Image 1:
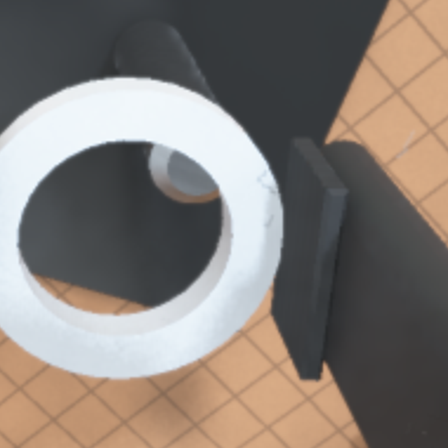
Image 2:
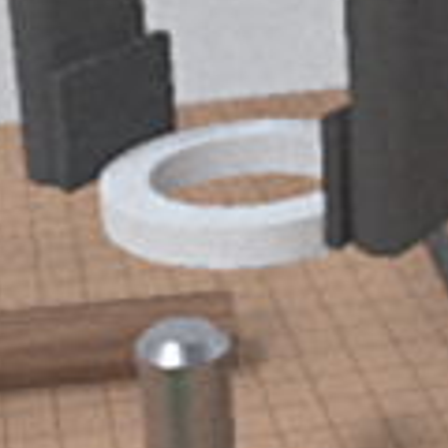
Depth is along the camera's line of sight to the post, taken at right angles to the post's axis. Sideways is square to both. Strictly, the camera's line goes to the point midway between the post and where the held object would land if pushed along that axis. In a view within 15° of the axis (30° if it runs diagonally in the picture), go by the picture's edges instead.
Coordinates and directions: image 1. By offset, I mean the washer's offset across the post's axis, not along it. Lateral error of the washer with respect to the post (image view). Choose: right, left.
Left
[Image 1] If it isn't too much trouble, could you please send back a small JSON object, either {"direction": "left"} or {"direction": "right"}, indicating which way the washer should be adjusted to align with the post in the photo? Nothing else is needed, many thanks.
{"direction": "right"}
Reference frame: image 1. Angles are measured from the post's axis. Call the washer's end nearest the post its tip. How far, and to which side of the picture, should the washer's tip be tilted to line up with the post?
2° to the right
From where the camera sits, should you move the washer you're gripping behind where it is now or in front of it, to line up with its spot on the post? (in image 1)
Behind
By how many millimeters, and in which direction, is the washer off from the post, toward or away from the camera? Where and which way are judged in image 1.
4.8 mm toward the camera
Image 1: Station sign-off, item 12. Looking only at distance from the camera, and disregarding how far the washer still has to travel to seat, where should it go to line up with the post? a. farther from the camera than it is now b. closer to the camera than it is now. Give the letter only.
a
